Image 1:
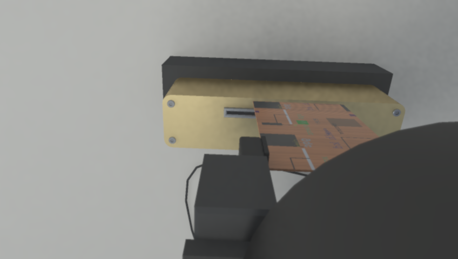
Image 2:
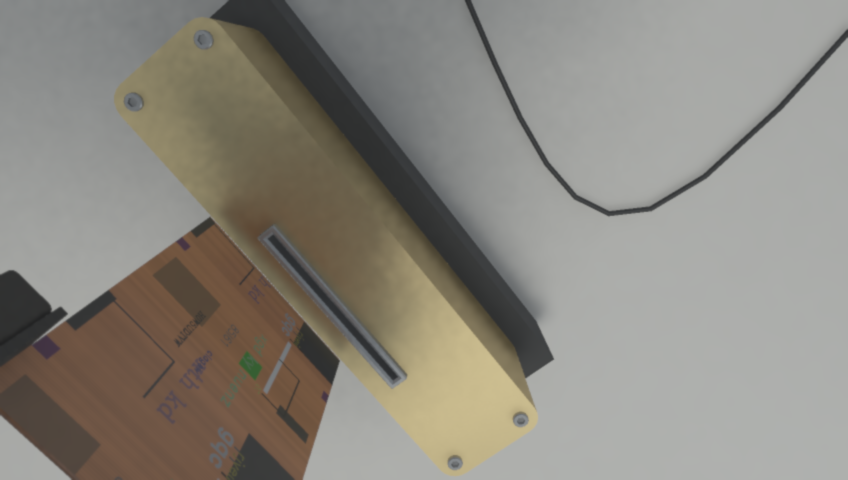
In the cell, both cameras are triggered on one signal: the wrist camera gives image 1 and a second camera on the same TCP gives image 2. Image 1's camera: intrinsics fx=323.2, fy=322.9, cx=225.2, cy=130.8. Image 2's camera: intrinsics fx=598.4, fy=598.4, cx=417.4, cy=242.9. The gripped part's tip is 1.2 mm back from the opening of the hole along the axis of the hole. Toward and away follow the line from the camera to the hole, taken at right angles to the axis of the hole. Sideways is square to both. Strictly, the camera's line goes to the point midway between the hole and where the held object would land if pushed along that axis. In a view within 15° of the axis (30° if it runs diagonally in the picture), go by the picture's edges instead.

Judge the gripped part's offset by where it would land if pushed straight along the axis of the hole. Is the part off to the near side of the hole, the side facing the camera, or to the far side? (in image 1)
near

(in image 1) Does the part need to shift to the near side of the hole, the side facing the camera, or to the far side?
far

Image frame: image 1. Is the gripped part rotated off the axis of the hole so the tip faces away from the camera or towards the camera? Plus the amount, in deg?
2° away

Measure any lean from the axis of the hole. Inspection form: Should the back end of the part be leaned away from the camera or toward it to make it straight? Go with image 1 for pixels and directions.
The back end should be leaned 2° away from the camera.

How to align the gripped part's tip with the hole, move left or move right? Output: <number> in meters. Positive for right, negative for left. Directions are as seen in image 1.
-0.017

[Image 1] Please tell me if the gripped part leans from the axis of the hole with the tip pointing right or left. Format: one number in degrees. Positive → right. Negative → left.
-1
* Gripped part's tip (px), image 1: (297, 103)
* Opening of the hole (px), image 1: (271, 114)
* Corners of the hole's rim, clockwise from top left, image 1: (227, 111), (316, 115), (316, 118), (227, 114)
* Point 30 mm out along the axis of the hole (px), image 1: (277, 134)
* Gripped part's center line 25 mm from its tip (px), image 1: (306, 116)
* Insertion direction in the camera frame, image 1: [0.02, -0.40, 0.92]
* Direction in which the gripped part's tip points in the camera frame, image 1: [0.02, -0.36, 0.93]
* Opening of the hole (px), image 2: (334, 311)
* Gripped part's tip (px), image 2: (276, 291)
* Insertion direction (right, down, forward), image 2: [0.00, -0.28, 0.96]
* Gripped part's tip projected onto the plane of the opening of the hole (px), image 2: (277, 290)
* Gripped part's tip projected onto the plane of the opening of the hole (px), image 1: (297, 102)
